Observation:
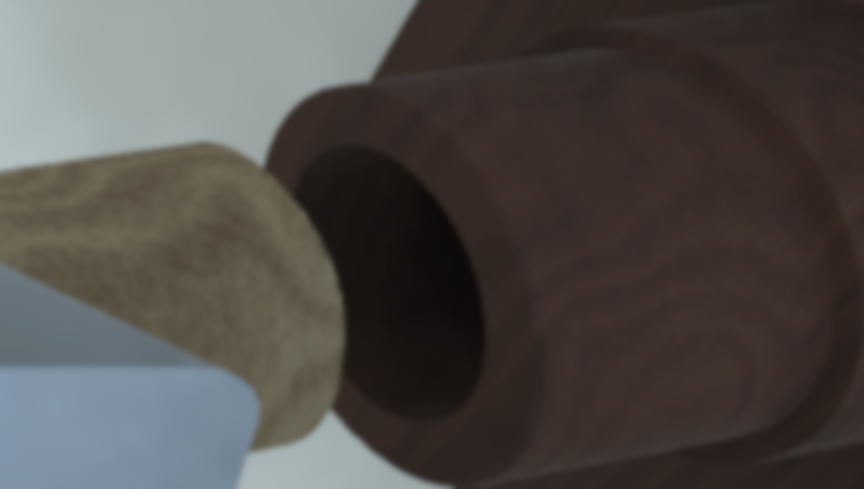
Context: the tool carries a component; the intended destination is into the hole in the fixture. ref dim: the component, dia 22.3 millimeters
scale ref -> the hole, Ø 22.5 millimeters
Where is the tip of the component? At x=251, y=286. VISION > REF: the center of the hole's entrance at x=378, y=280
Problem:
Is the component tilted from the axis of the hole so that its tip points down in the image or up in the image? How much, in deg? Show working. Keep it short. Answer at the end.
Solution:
Tip at x=251, y=286
10 mm back along its center line: x=135, y=306
If it were straight, that would be at x=128, y=306
The difference has a component of 1.4 px down in the image
At about 14.28 px/mm, that's 1.4 / 14.28 = 0.1 mm
Its back end leans asin(0.1 / 10) = 1° that way, so its tip points up in the image
So: up, 1 degree

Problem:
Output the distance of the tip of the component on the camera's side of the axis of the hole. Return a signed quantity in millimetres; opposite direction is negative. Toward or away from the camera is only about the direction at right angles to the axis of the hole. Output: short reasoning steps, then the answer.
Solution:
Tip at x=251, y=286, hole at x=378, y=280
Gap along the axis ≈ 16.1 mm
Pushed straight in, it lands at x=441, y=255
Its miss has a component of 69.2 px towards the camera
Scale that way ≈ 8.26 px/mm
Offset = 69.2 / 8.26 = 8.4 mm
So: +8.4

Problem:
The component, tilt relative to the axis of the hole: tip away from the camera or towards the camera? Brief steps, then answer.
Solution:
If it were straight, the component would be seen about 59° from end-on
It's seen about 54° from end-on
Its back end leans 59 - 54 = 5° towards the camera, so its tip points away from the camera
So: away
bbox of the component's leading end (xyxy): [173, 164, 344, 411]
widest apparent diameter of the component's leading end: 259 px
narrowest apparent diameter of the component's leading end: 153 px
